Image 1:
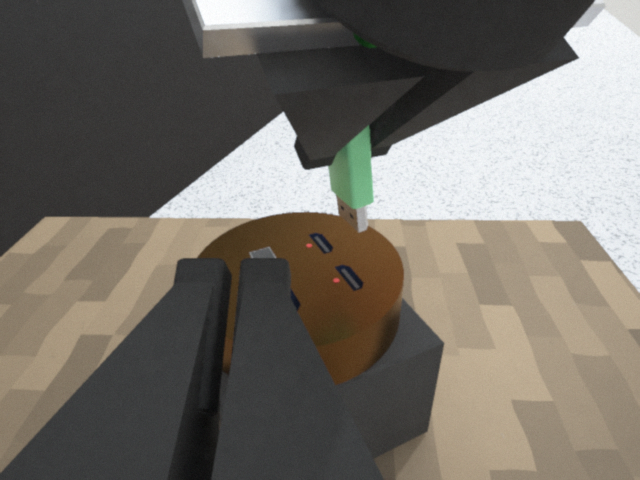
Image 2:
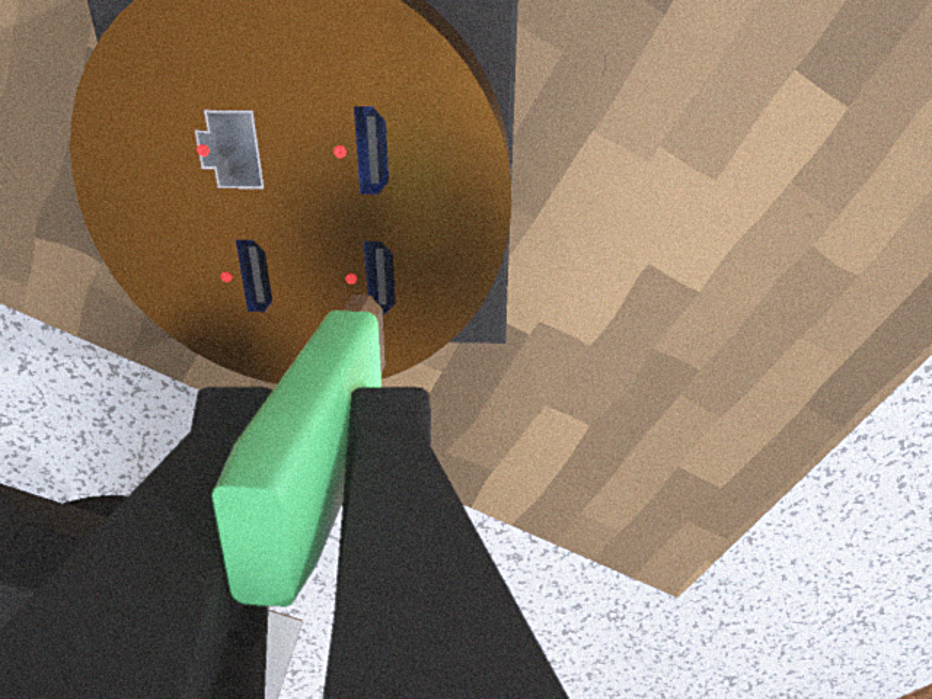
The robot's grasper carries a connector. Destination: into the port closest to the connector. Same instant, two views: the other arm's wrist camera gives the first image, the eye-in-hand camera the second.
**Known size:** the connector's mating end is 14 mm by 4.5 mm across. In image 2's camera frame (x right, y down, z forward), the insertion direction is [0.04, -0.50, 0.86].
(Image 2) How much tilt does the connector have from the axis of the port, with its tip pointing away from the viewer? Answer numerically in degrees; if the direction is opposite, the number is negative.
2
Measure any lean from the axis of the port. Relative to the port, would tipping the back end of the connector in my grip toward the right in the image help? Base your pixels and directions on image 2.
Yes
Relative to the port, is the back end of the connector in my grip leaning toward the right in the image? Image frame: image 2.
No
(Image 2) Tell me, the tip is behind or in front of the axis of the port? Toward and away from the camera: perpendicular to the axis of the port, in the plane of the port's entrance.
in front
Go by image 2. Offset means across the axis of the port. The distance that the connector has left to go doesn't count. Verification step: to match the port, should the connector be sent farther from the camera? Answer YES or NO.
YES
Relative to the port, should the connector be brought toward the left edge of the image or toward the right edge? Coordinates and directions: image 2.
It should be brought toward the left edge.
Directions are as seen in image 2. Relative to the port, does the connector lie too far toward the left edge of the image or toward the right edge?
It lies too far toward the right edge.
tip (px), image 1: (354, 221)
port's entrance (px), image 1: (350, 276)
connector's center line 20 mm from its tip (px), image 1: (348, 163)
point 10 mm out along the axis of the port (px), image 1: (350, 253)
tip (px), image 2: (369, 336)
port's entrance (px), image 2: (380, 278)
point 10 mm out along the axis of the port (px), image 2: (372, 302)
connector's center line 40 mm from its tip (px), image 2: (283, 496)
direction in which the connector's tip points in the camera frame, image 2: [0.11, -0.45, 0.89]
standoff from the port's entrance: 22 mm
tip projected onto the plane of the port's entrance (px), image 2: (388, 277)
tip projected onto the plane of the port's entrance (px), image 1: (353, 274)
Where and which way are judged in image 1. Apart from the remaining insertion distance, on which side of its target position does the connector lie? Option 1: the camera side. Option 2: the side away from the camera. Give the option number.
2
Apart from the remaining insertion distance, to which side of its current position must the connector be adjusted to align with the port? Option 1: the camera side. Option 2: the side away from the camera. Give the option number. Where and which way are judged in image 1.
1
